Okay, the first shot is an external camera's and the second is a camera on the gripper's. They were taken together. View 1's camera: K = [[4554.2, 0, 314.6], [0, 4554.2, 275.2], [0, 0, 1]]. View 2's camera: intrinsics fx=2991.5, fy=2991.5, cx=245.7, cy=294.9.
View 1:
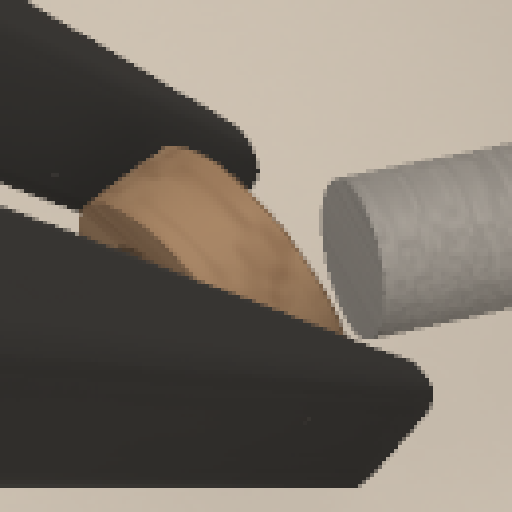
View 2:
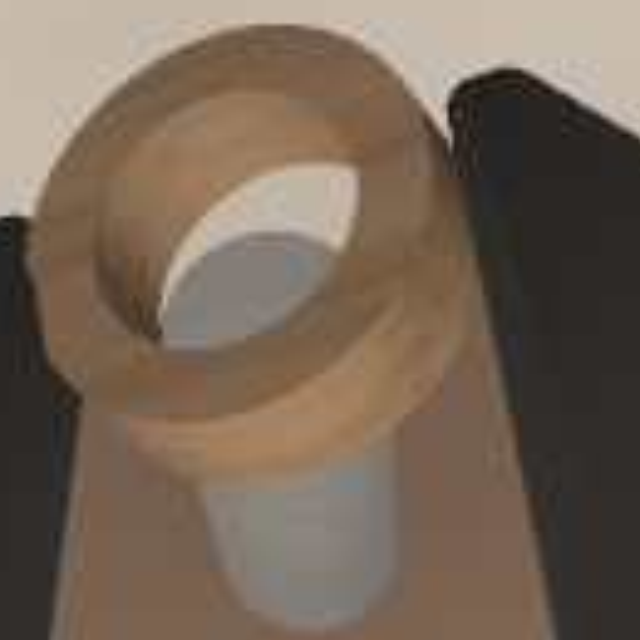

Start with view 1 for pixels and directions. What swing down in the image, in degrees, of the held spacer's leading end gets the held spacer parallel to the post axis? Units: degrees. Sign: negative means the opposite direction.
24

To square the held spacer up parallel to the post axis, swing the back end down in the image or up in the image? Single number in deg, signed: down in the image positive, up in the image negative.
-24

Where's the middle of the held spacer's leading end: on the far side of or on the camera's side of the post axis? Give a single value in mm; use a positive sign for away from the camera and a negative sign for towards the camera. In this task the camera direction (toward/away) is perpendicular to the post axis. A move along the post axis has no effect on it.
0.8

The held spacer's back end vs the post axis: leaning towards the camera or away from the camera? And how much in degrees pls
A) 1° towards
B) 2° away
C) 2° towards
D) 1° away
C

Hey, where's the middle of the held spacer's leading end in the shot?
(254, 268)

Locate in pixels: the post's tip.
(352, 258)

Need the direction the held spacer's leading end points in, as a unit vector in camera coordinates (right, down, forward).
[0.75, -0.57, 0.32]

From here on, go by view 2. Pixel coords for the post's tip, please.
(272, 337)

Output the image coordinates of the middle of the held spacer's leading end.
(286, 286)

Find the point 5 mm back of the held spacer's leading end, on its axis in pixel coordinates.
(242, 239)

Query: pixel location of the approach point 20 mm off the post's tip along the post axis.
(247, 198)

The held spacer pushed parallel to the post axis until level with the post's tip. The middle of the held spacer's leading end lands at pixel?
(293, 331)

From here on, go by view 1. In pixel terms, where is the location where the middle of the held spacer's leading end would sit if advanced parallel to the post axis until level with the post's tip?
(346, 248)
